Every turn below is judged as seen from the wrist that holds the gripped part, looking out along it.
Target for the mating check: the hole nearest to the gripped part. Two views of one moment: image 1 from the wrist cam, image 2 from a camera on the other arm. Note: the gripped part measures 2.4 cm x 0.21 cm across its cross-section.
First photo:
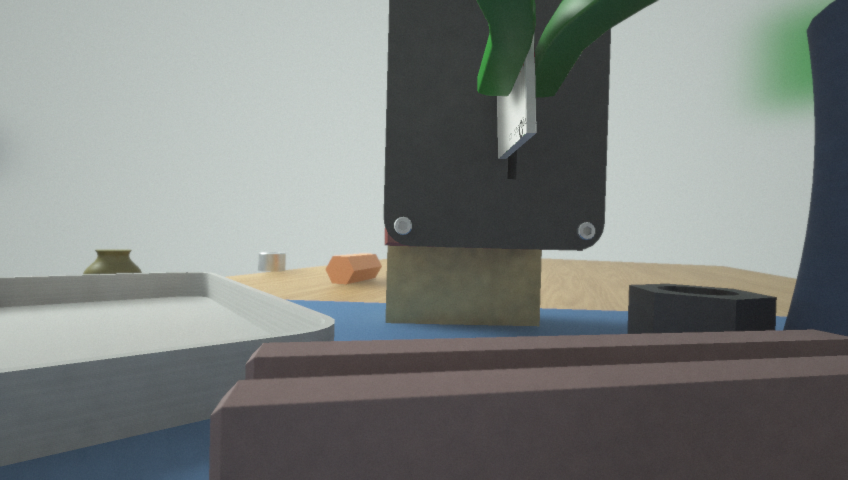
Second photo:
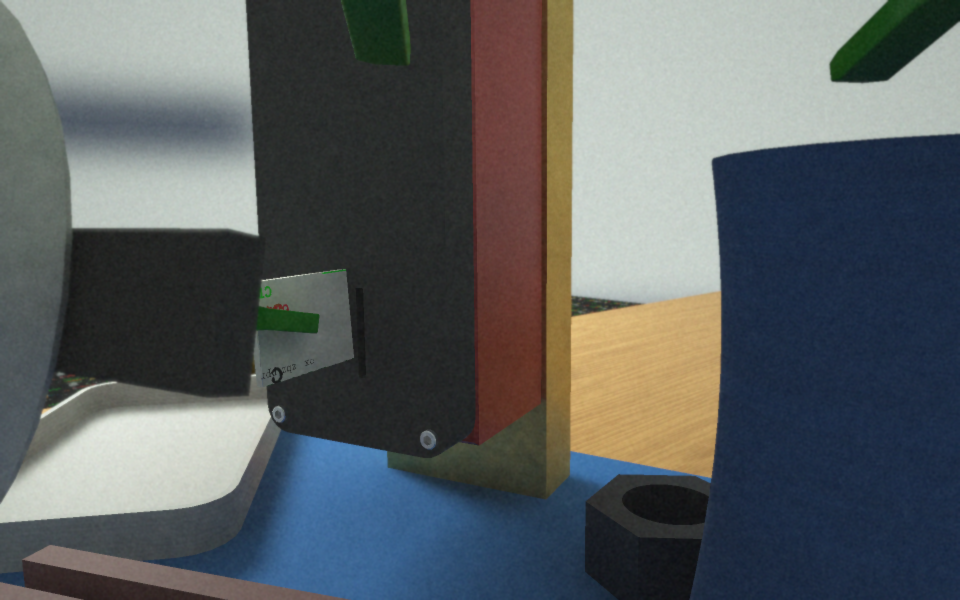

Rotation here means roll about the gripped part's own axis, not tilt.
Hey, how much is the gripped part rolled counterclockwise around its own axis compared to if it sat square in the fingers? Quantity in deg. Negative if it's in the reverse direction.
3.2
